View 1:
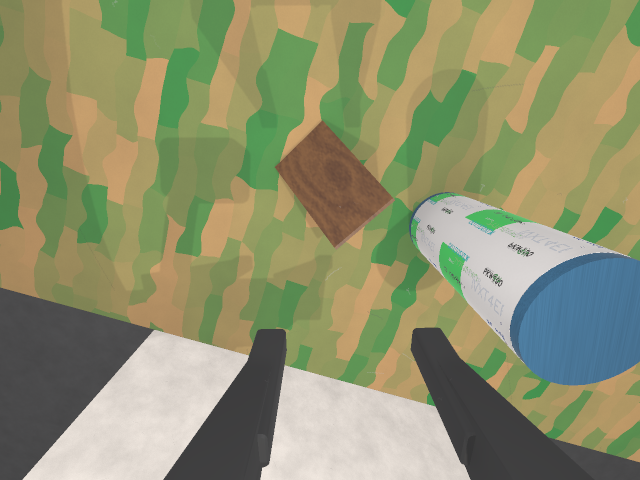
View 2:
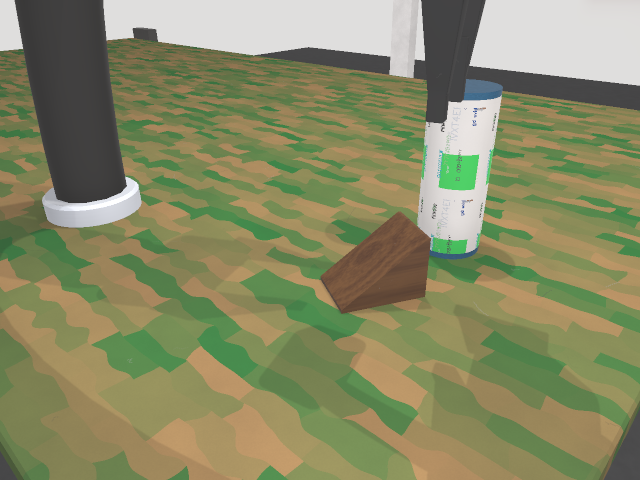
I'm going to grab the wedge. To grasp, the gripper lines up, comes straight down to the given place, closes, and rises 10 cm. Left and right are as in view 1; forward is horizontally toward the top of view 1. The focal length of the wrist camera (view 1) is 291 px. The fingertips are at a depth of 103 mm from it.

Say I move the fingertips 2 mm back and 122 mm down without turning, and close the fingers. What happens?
It slips out as the fingers close.

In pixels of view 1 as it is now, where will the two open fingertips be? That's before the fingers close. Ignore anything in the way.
(303, 238) and (361, 237)
